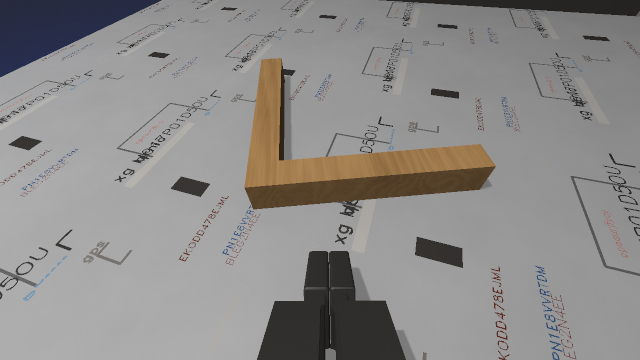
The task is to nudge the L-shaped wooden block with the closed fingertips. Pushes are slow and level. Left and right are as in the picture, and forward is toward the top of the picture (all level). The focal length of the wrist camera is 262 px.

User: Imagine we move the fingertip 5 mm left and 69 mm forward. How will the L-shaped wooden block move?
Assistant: It slides along with almost no turn.
